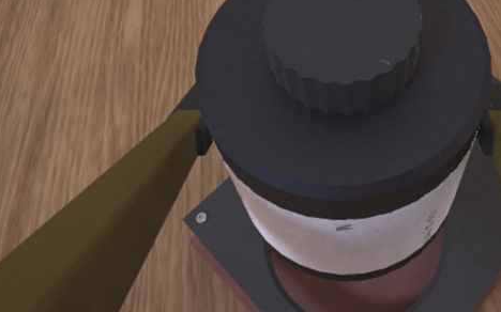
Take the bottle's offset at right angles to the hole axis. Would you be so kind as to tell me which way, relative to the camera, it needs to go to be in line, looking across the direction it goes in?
Away from the camera

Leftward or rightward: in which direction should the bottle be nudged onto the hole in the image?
Rightward
